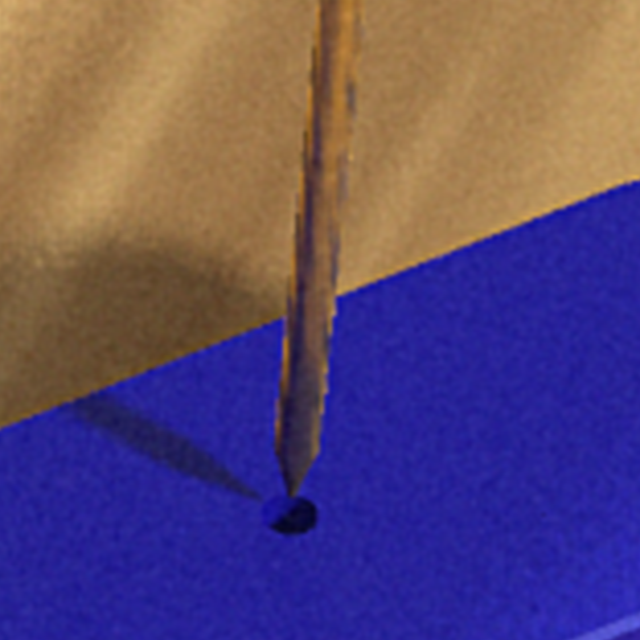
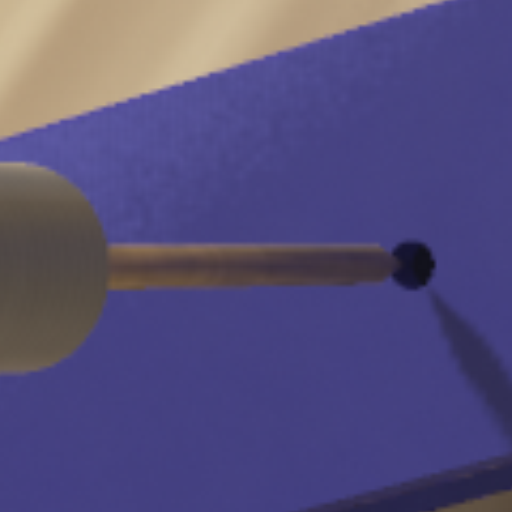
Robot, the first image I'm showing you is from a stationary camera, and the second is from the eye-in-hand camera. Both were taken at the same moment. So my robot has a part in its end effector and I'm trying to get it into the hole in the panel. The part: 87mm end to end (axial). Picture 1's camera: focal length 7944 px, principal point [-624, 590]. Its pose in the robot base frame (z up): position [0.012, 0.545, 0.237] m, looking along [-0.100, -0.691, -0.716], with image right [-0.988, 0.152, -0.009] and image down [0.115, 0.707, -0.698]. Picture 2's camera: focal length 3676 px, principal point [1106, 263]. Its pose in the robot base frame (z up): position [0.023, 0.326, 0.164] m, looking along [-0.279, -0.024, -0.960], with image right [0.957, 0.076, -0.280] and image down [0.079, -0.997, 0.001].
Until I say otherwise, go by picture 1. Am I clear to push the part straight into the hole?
Yes. It's lined up and straight, so push it straight in.
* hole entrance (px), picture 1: [289, 514]
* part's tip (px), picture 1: [291, 495]
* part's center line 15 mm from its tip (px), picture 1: [318, 231]
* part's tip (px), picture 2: [401, 264]
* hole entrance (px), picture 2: [411, 265]
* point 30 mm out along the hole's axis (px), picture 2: [73, 266]
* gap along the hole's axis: 1.2 mm
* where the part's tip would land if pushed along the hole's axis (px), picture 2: [412, 264]
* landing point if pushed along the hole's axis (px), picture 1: [289, 515]
